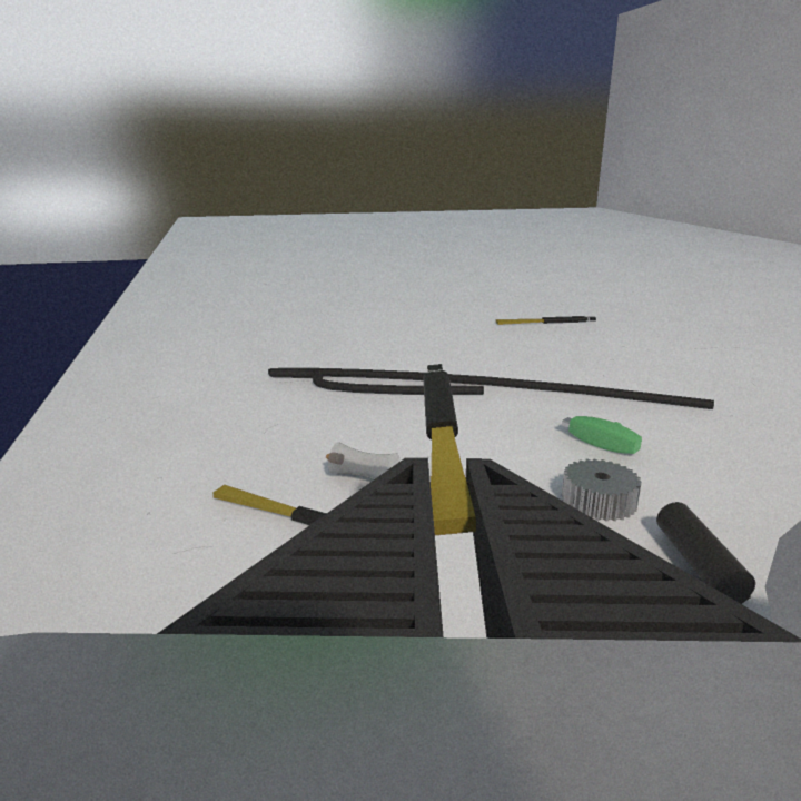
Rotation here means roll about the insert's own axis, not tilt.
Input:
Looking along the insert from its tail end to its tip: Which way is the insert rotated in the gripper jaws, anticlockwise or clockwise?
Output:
anticlockwise
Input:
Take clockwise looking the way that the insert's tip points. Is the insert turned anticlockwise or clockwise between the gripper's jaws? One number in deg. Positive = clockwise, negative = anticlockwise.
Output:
-7
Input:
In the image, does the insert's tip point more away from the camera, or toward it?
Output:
away
